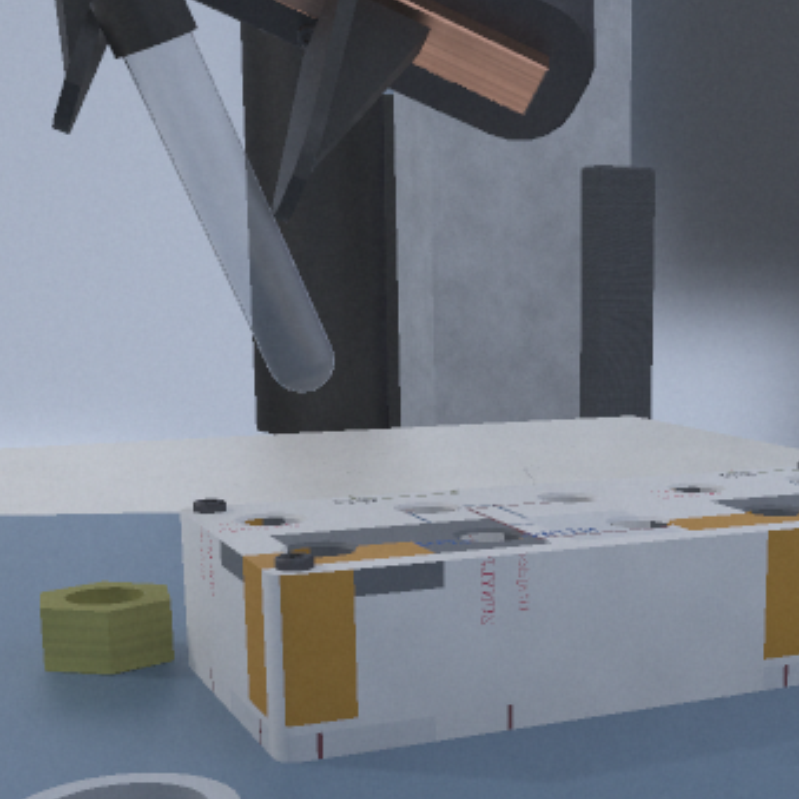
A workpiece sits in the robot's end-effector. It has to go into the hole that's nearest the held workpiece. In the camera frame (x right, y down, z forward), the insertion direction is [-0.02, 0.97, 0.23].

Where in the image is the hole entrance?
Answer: (320, 549)
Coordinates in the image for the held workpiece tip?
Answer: (314, 388)
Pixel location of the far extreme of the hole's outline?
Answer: (320, 542)
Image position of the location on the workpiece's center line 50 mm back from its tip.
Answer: (187, 111)
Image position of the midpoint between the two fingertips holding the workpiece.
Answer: (183, 148)
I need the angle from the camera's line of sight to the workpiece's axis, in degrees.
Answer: 75 degrees
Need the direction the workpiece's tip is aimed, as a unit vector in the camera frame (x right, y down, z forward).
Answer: [0.30, 0.84, 0.46]
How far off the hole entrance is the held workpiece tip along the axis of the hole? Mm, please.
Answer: 29 mm
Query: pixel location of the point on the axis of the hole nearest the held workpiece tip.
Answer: (315, 388)
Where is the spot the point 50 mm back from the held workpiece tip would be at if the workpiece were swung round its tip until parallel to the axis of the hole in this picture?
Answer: (303, 93)
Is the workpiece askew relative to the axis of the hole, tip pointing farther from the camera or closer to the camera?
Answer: Farther
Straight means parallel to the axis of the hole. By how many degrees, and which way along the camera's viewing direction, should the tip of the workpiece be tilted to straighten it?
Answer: 11° toward the camera
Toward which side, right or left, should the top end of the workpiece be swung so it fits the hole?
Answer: right
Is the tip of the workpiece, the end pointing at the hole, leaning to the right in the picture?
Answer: Yes
